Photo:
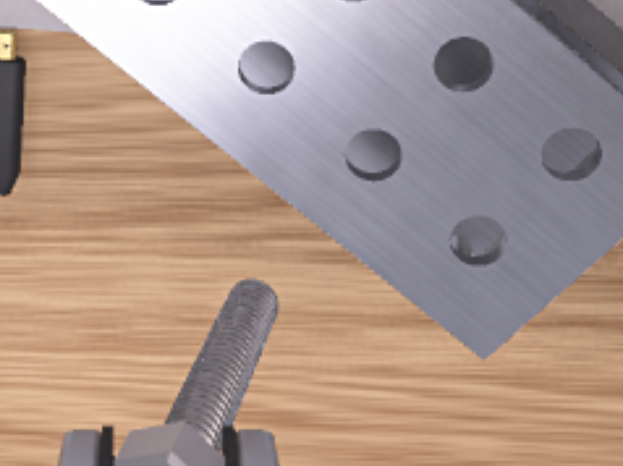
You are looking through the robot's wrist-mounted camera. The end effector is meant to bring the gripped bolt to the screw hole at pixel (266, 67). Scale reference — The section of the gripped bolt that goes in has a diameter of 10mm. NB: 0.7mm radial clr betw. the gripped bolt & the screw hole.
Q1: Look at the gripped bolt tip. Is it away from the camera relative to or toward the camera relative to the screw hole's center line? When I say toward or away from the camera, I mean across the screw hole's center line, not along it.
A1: Away
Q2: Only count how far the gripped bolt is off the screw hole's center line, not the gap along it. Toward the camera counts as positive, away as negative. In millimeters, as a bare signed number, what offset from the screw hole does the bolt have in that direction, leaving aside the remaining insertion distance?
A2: -39.9
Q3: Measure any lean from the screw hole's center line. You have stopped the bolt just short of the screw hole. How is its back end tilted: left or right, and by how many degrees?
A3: Left, 10°
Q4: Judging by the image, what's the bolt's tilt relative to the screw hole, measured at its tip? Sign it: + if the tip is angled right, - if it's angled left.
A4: 10°
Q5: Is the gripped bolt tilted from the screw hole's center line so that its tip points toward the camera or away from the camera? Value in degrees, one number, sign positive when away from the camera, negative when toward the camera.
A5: 2
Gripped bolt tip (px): (254, 301)
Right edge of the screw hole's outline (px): (295, 70)
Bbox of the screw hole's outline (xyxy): [237, 40, 295, 94]
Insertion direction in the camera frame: [0.13, -0.27, 0.95]
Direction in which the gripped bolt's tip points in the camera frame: [0.30, -0.21, 0.93]
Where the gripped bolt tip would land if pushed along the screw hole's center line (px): (259, 246)
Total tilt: 10°
